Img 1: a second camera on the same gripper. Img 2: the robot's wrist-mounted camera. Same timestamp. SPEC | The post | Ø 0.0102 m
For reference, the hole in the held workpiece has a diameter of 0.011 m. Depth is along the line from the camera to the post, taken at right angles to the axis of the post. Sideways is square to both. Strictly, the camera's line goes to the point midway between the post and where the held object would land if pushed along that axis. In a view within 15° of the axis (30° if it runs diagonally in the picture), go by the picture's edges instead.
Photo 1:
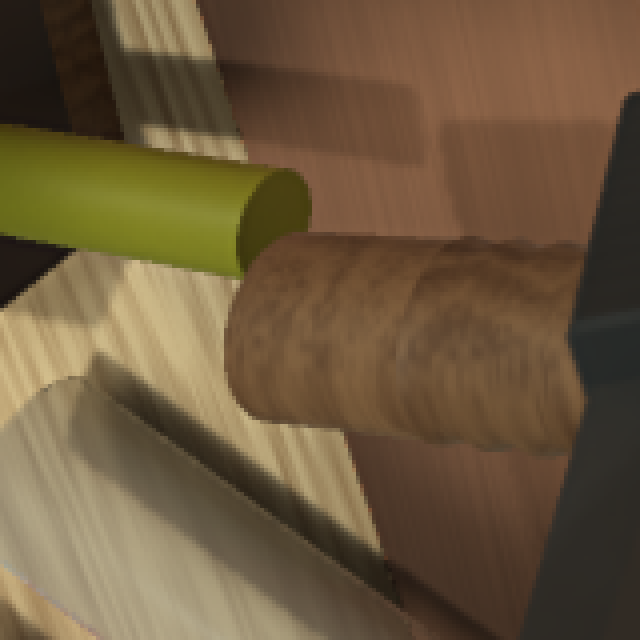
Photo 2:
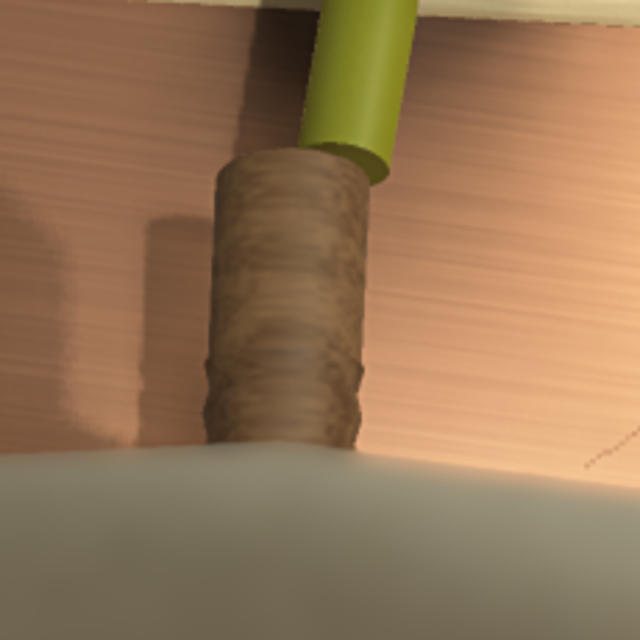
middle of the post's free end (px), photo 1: [275, 225]
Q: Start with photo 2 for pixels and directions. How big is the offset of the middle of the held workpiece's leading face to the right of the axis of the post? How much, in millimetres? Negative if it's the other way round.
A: -4.8
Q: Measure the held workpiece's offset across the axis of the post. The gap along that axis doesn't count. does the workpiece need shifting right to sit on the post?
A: yes
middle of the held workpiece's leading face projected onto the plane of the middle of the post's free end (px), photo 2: [301, 129]
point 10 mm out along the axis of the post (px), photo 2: [326, 258]
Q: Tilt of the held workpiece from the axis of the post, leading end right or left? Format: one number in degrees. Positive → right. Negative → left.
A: -7
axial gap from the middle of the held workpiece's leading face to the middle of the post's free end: 5.4 mm
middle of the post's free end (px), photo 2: [342, 165]
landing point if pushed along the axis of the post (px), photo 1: [239, 314]
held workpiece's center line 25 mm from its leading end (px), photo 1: [522, 343]
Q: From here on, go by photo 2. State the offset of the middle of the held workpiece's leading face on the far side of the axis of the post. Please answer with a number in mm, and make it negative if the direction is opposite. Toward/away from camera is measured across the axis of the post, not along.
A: -6.4
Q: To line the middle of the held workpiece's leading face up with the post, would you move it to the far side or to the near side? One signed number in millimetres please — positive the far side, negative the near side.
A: 6.4
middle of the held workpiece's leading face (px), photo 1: [287, 324]
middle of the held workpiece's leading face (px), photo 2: [292, 182]
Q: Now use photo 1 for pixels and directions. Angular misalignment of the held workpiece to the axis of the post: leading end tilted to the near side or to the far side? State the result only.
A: far side
